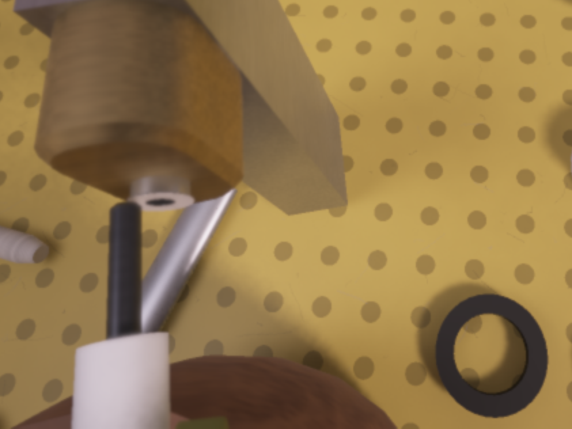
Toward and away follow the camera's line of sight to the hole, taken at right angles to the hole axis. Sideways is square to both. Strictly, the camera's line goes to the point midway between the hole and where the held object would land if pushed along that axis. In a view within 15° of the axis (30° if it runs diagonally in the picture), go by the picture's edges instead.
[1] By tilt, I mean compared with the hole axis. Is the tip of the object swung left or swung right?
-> It's swung left.
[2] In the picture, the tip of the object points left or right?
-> left
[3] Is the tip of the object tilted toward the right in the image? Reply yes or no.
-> no
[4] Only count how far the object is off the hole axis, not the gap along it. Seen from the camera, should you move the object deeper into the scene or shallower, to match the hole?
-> Deeper
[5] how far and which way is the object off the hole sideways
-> 4.5 mm left
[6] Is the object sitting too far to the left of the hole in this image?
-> Yes
